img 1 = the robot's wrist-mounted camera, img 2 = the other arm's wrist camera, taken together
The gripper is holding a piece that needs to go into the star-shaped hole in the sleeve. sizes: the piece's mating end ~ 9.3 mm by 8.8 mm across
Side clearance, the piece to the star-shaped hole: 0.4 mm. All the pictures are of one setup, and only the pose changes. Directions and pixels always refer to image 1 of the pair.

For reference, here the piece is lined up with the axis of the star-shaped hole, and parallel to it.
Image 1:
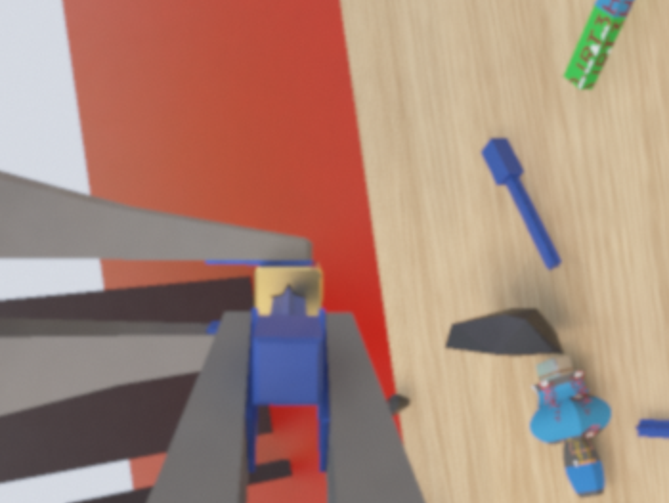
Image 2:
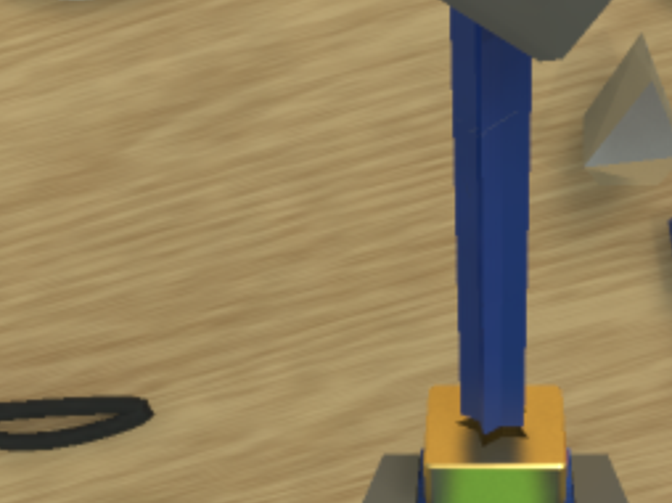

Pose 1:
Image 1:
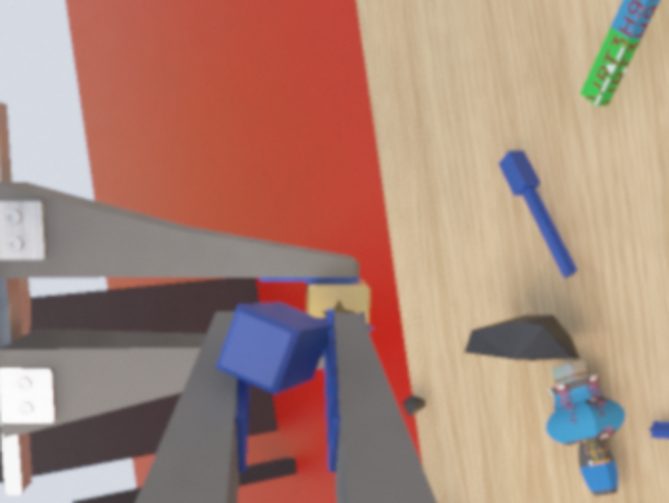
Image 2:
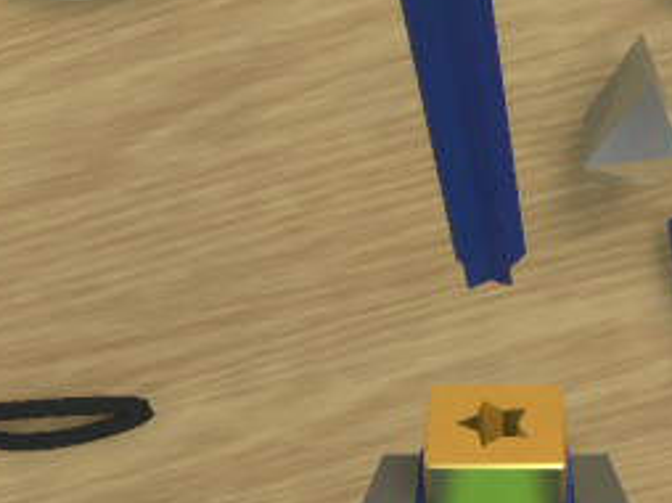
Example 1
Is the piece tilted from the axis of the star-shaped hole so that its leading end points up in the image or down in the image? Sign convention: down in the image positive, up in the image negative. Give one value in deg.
7

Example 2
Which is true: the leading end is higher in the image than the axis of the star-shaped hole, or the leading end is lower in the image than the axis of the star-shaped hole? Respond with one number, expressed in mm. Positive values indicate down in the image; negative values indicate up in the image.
-1

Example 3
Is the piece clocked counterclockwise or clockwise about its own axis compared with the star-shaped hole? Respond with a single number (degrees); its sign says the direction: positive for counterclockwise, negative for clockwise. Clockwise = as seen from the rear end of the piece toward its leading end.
-20
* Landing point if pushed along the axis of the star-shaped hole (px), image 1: [352, 315]
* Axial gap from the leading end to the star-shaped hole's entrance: 22 mm

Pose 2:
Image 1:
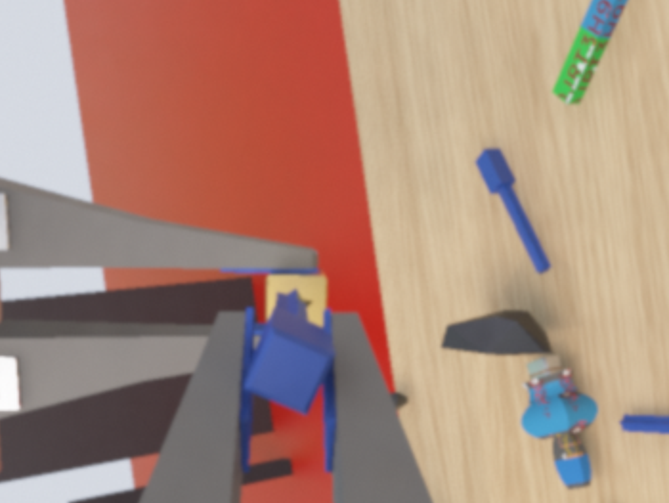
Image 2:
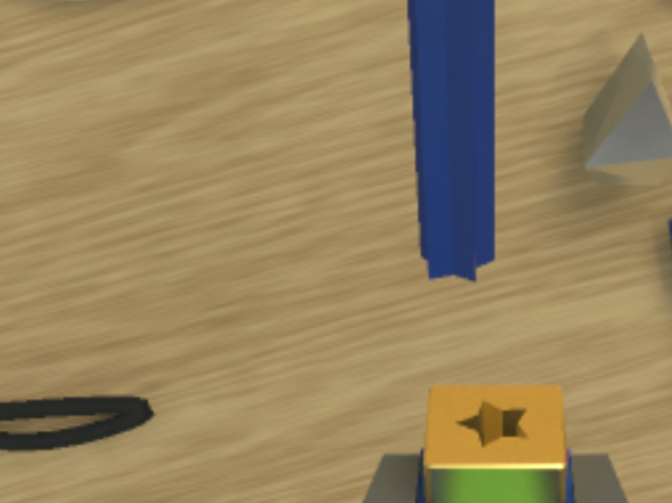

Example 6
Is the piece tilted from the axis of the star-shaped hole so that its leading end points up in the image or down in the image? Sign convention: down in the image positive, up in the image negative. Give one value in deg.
0

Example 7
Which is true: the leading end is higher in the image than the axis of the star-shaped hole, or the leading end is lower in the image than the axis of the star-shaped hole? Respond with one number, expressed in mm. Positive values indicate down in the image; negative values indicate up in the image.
-5

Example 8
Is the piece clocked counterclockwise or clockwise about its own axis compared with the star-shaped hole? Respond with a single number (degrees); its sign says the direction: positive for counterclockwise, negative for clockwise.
-24
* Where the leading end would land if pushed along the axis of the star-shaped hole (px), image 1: [289, 291]
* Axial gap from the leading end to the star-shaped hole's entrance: 26 mm

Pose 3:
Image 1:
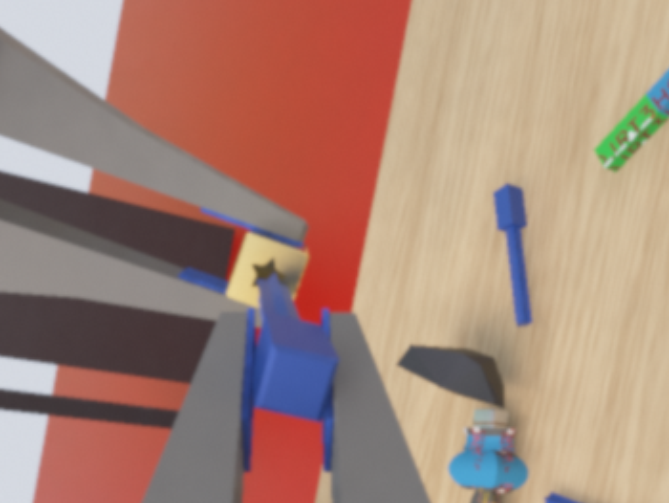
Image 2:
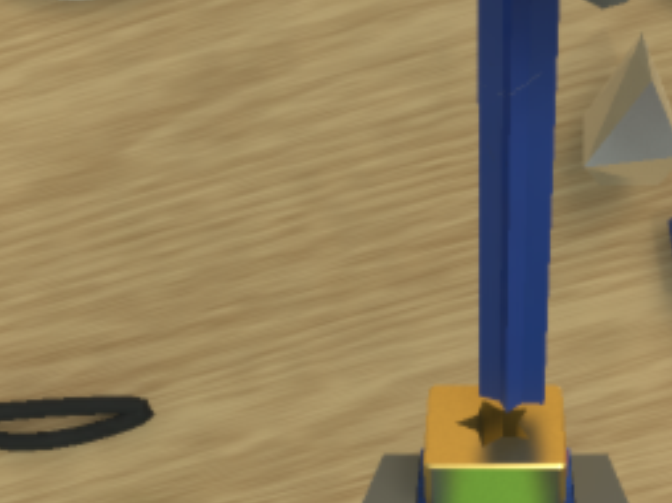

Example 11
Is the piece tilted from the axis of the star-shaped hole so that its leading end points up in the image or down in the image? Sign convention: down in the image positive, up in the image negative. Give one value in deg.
-2

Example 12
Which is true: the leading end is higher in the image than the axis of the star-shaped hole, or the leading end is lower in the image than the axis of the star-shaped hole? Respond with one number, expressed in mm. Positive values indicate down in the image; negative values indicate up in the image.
3

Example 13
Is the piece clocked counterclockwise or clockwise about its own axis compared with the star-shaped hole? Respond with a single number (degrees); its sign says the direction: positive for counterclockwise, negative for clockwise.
5
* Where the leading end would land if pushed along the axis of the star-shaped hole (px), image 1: [271, 286]
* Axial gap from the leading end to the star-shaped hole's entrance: 3 mm
